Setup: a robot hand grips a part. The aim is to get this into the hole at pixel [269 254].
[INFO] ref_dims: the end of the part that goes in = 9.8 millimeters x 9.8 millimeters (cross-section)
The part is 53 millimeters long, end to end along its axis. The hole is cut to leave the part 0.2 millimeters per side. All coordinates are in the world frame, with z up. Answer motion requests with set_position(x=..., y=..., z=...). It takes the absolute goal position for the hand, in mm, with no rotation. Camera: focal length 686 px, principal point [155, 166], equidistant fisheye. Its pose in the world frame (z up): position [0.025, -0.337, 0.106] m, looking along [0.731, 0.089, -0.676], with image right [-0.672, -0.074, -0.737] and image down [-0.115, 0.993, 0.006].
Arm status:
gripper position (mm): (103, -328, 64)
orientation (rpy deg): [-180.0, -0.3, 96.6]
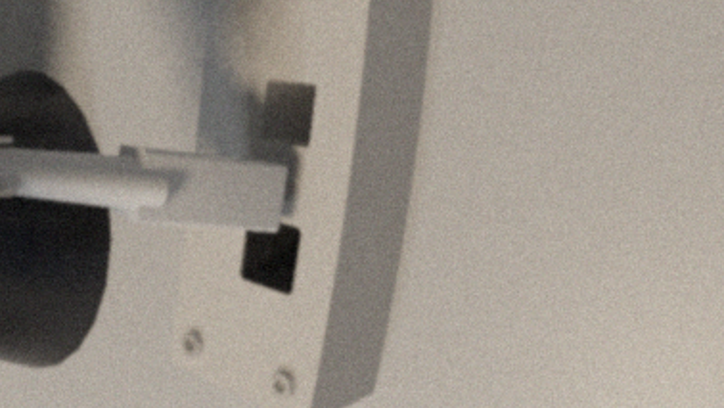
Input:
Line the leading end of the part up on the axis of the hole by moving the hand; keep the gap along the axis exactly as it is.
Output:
set_position(x=103, y=-318, z=64)
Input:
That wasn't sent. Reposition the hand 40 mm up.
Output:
set_position(x=103, y=-328, z=104)
